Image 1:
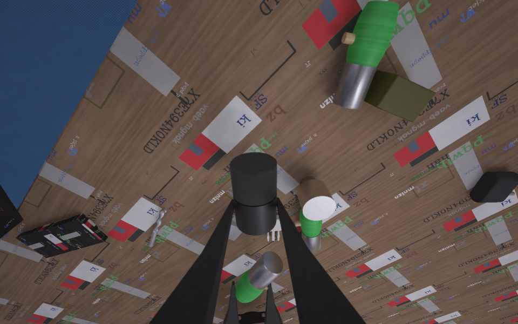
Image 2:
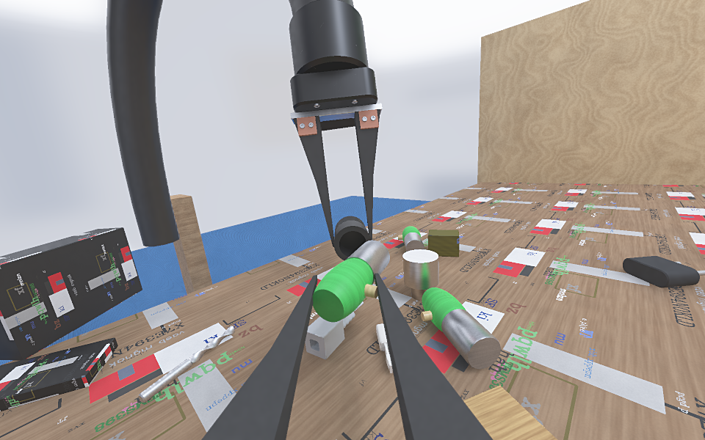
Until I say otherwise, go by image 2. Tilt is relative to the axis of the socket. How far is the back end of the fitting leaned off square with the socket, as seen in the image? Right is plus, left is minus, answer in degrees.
-30°
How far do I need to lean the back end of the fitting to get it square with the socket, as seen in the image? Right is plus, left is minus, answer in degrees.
30°
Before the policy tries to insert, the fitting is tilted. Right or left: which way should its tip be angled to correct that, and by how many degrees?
Left, 30 degrees
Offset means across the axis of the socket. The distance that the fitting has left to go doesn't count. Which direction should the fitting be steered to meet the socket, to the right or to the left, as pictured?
It should be steered to the left.
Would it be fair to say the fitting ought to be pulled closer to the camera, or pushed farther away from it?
pushed
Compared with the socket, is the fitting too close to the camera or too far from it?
Too close
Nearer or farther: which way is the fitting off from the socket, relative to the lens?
Nearer
